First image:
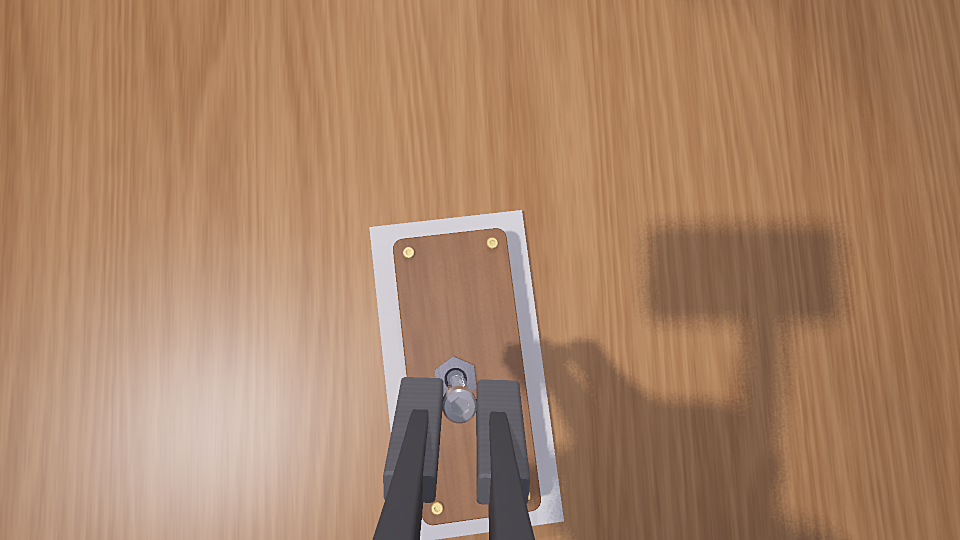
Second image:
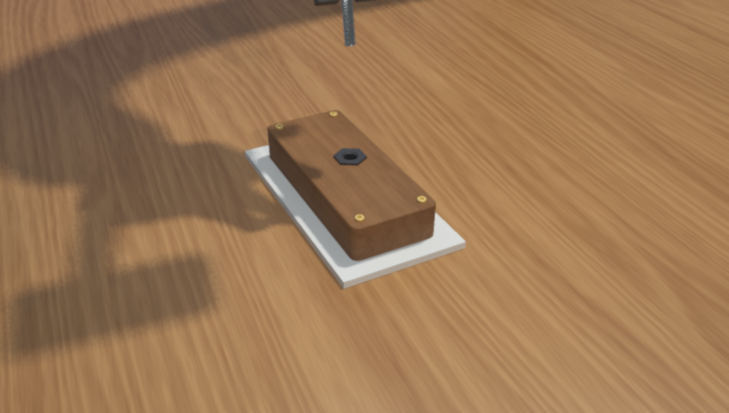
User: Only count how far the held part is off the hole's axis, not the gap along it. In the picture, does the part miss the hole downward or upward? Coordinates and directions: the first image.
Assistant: It misses upward in the picture.

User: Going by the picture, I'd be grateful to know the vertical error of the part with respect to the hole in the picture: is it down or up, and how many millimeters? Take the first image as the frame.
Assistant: Up, 0.6 mm

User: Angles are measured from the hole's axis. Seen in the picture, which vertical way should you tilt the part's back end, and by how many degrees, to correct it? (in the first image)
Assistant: Up, 10°

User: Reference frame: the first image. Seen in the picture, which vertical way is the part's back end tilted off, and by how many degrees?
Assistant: Down, 10°
